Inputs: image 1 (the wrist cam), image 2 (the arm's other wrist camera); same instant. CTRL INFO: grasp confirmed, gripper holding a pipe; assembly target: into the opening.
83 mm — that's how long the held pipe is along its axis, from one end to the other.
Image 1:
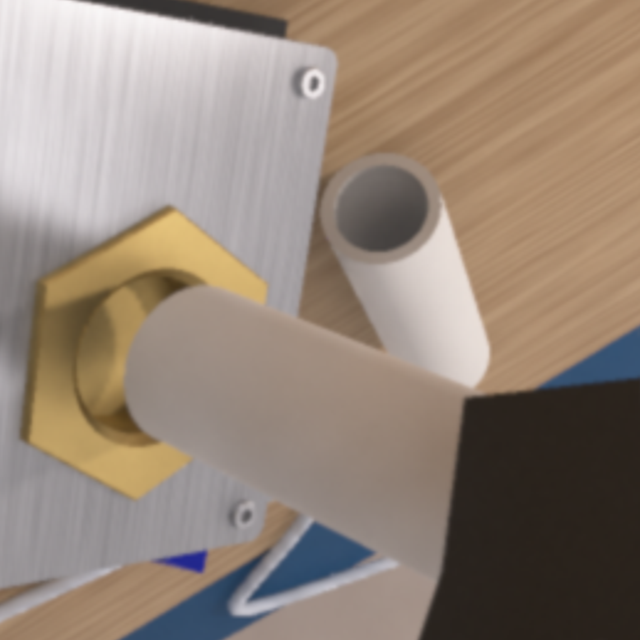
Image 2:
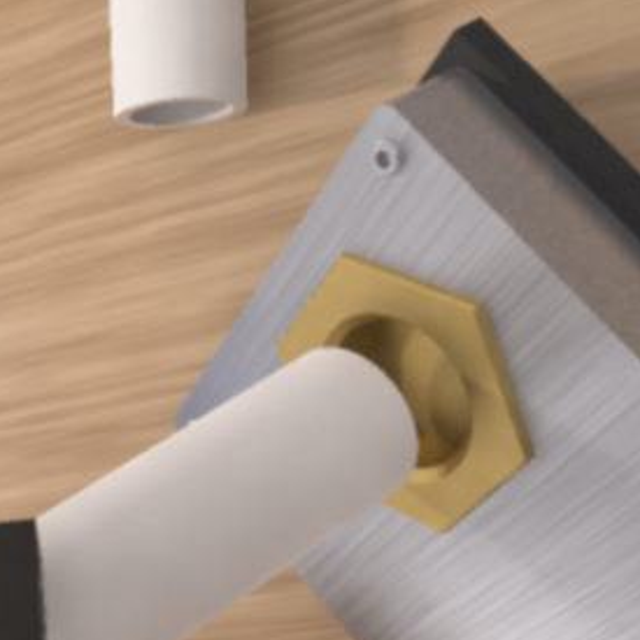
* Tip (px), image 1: [194, 365]
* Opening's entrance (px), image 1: [155, 358]
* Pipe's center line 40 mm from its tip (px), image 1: [391, 455]
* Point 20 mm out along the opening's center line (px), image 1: [244, 399]
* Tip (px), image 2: [349, 422]
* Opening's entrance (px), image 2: [391, 400]
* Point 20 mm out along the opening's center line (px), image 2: [298, 461]
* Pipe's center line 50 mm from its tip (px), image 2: [93, 590]
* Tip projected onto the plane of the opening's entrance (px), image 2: [383, 400]
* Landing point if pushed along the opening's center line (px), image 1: [161, 350]
